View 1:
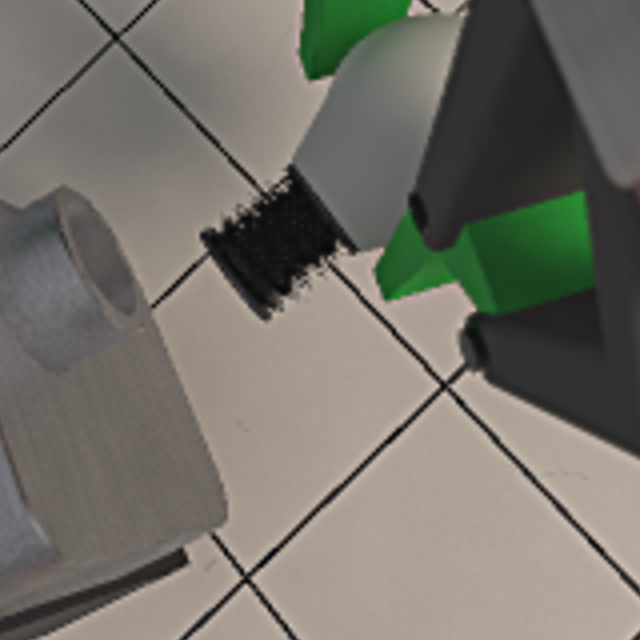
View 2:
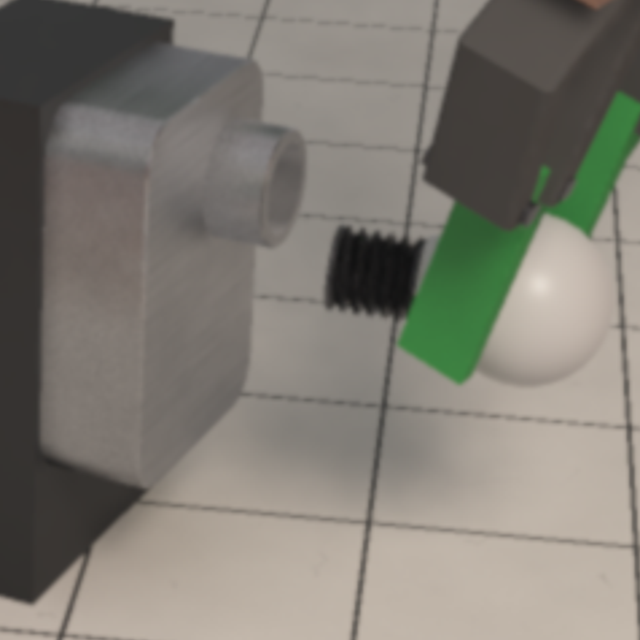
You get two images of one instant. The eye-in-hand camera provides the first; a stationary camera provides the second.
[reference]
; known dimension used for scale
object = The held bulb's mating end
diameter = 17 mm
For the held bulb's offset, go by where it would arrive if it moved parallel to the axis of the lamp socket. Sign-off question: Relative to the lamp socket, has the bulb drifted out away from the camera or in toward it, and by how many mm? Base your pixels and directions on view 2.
In toward the camera, 3.8 mm
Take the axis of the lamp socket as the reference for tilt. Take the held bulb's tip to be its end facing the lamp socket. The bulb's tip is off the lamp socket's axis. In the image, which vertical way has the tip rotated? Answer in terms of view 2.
Down
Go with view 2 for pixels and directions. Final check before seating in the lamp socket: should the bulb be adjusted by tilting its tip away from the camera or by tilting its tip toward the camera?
It should be adjusted by tilting its tip 11° away from the camera.
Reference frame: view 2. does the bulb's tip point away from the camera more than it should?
no
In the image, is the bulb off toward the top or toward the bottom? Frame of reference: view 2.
Bottom
